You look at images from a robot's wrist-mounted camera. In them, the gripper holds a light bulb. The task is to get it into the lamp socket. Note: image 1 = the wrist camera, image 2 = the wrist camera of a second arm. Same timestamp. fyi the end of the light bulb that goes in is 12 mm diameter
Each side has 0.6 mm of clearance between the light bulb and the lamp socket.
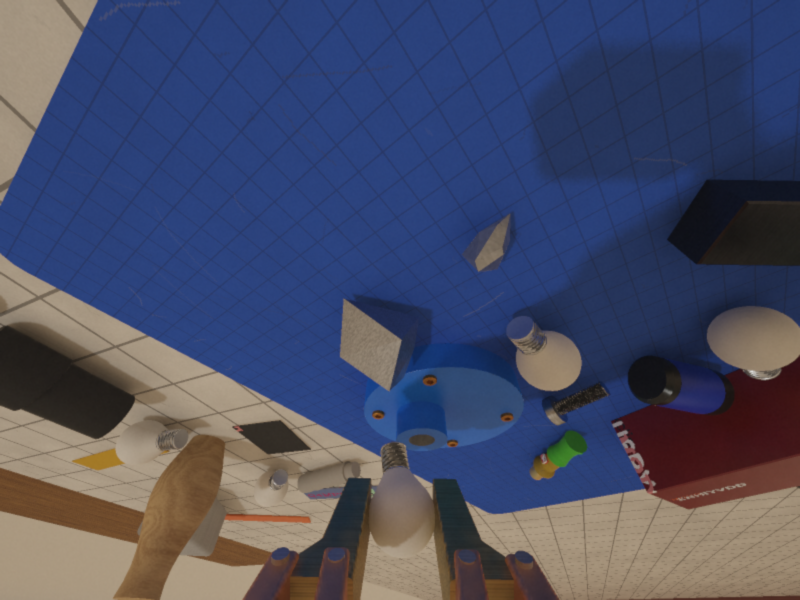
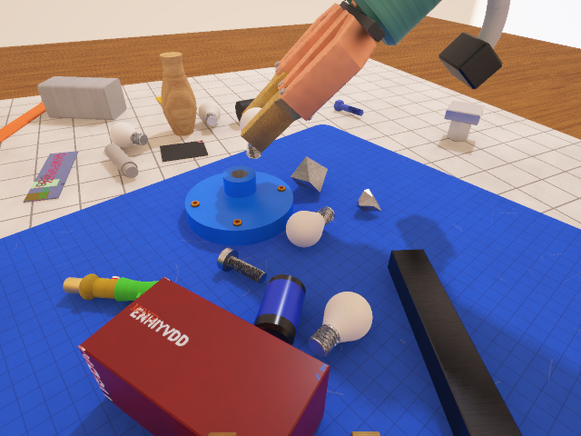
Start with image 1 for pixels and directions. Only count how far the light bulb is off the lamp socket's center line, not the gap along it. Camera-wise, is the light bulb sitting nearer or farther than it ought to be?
nearer
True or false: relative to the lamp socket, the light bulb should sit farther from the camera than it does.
True
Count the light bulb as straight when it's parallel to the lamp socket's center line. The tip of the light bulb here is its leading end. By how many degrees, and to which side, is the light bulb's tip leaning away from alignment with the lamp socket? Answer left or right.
9 degrees, left
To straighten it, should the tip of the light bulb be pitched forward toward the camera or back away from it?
The tip should be pitched forward toward the camera.
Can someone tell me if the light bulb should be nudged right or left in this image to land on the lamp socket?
It should be nudged right.
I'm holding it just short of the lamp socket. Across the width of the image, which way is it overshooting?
To the left.
